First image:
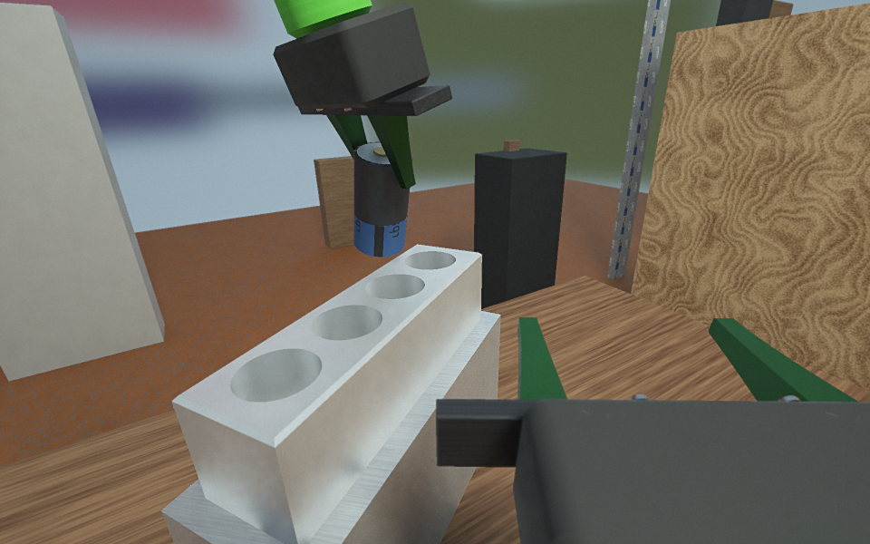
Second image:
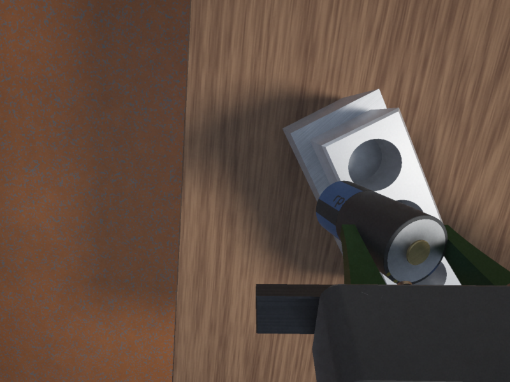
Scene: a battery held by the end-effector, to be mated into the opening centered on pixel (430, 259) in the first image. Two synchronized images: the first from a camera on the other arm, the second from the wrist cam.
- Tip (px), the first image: (379, 242)
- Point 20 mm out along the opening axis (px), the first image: (429, 230)
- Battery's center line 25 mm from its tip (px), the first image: (381, 208)
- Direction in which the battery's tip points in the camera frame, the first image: [-0.12, 0.78, 0.62]
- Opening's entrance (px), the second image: (375, 165)
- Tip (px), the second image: (339, 206)
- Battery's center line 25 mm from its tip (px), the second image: (364, 221)
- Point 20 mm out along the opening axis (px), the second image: (387, 171)
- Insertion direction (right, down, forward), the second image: [0.03, -0.24, 0.97]
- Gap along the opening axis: 11.6 mm
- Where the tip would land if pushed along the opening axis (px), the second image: (335, 201)
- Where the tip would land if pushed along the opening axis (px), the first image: (380, 258)
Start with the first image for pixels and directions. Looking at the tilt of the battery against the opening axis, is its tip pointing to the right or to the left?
Left
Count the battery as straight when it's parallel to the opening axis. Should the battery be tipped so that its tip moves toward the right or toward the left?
Its tip should move toward the right.
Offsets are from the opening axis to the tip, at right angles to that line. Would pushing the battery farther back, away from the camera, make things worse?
Yes
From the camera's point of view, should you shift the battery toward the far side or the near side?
The near side
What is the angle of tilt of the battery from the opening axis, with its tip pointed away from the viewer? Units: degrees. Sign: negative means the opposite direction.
16
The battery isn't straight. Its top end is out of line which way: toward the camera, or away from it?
toward
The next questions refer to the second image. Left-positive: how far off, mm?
23.2 mm
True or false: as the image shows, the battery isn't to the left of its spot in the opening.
False
